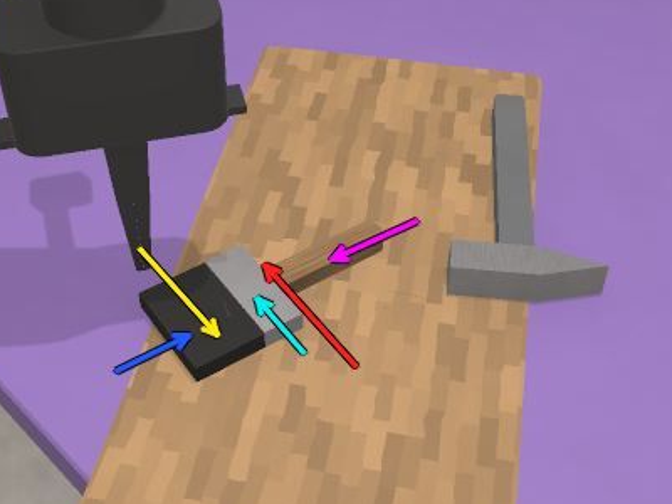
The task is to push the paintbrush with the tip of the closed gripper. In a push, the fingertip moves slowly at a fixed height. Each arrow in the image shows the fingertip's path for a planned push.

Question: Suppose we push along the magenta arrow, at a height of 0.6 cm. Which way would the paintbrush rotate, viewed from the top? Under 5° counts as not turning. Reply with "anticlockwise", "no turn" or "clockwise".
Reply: no turn
